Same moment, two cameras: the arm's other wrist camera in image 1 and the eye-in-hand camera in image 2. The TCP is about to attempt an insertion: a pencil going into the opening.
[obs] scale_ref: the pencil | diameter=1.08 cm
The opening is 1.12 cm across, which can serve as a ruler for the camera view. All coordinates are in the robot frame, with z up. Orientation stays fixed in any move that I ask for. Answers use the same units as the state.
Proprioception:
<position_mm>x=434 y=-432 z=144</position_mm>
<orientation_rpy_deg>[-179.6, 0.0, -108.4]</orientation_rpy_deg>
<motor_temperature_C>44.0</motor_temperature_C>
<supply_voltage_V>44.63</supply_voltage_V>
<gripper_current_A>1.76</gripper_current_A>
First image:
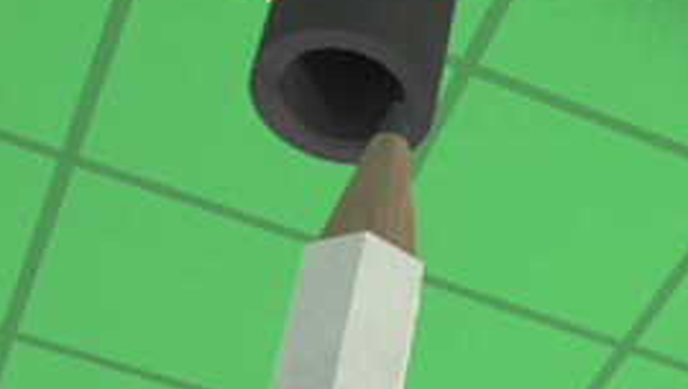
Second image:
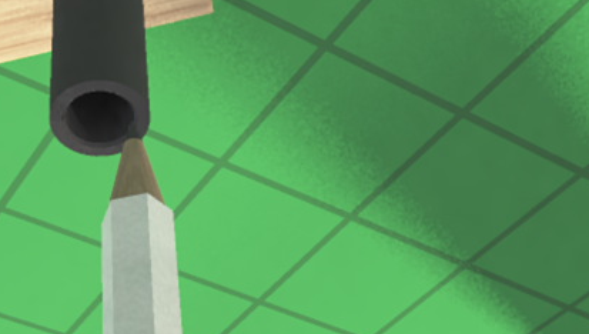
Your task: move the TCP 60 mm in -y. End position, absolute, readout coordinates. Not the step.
x=434 y=-492 z=144
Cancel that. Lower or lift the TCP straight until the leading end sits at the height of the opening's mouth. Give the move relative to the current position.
x=0 y=0 z=-2
